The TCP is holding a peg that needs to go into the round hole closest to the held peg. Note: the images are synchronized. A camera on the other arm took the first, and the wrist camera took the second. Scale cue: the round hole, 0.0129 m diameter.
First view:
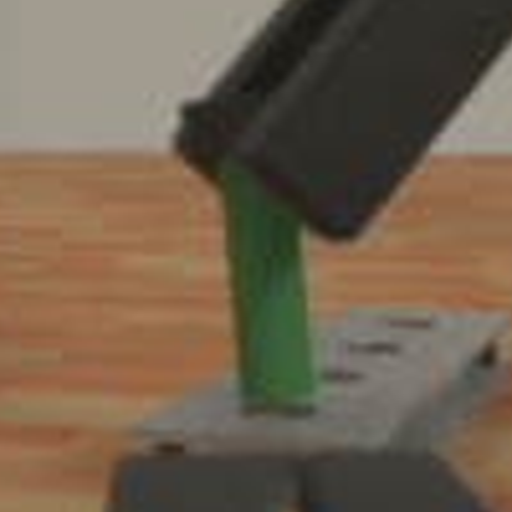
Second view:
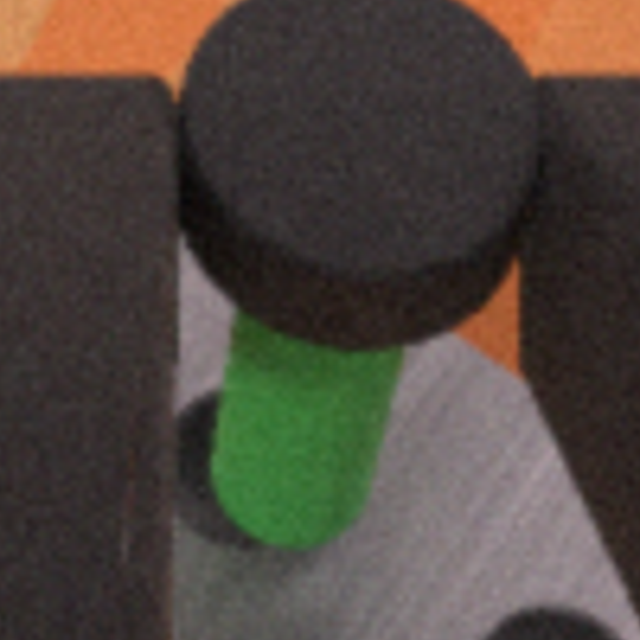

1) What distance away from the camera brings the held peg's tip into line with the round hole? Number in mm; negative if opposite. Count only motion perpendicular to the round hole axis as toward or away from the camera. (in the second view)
+0.7
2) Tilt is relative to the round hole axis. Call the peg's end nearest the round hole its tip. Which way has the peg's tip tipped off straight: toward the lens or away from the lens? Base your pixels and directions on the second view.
Toward the lens, by 4°.
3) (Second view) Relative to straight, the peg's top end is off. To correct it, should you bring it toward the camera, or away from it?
toward
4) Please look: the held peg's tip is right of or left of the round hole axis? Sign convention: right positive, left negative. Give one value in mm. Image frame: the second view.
+3.8
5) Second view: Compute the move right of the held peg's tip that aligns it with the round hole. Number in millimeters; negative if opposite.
-3.8
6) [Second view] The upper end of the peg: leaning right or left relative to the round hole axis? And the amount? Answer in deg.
Right, 3°
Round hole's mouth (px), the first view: [278, 410]
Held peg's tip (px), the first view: [276, 395]
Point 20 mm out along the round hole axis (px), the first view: [278, 286]
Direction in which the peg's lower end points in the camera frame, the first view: [0.09, 1.00, 0.03]
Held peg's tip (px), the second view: [291, 469]
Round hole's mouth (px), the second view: [242, 464]
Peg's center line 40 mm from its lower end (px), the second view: [349, 184]
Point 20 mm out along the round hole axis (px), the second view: [247, 355]
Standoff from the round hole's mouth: 1.7 mm
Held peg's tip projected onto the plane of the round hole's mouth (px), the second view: [290, 477]
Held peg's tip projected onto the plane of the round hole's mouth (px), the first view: [276, 405]
